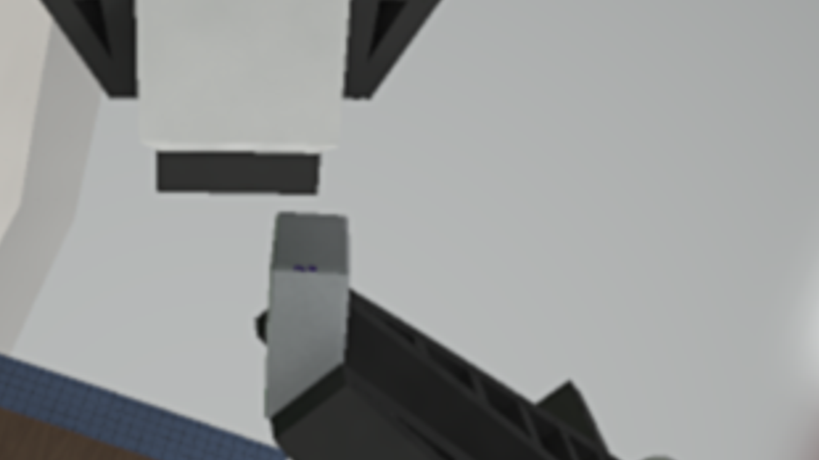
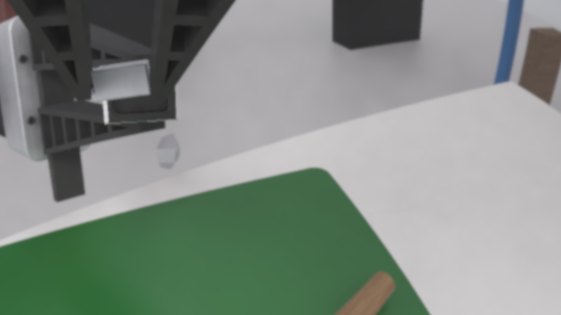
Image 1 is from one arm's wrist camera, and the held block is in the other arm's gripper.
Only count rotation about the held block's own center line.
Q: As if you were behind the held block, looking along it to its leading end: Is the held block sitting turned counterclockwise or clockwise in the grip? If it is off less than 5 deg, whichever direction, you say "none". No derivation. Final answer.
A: Counterclockwise
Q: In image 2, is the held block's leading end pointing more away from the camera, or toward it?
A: Away
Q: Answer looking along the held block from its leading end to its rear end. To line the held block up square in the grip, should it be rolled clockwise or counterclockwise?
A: Counterclockwise
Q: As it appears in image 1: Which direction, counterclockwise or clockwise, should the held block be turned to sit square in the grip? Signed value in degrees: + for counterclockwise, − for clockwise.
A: 9
